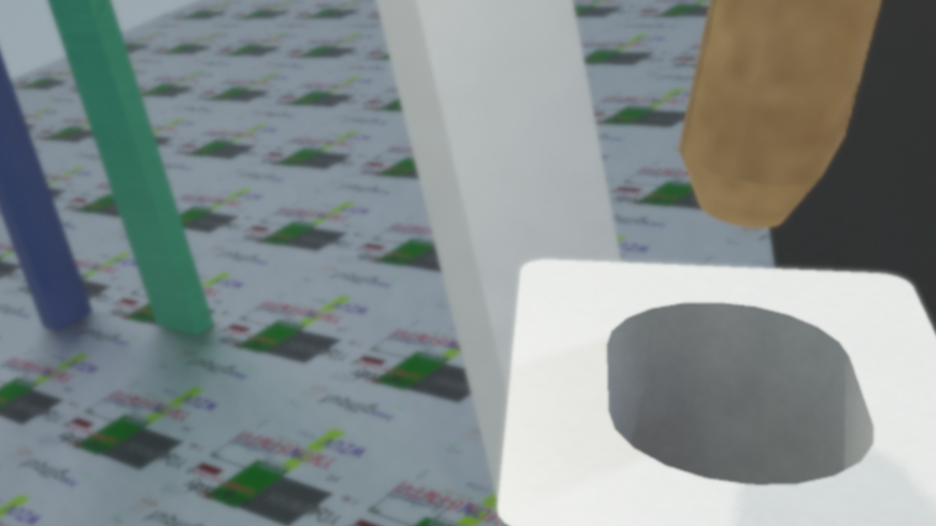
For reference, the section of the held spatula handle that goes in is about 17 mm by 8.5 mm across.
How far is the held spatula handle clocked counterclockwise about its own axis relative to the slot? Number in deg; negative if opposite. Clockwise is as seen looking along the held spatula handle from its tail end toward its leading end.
-18

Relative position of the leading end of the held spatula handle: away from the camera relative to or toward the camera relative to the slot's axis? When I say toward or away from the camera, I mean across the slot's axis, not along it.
away

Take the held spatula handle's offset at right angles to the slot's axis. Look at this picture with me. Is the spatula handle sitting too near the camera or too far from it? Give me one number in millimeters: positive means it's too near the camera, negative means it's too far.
-3 mm

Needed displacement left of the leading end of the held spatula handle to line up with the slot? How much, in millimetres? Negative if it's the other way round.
0

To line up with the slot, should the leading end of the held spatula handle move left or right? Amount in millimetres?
0 mm
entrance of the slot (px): [733, 382]
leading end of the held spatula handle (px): [749, 198]
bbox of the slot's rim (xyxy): [606, 302, 874, 484]
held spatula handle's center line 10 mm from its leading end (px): [787, 44]
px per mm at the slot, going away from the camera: 7.2
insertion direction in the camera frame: [0.01, 0.90, 0.45]
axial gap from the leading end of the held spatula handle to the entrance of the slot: 12 mm
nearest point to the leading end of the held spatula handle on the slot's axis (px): [752, 213]
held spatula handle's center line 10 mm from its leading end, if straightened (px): [767, 42]
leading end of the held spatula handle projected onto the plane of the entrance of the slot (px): [731, 364]
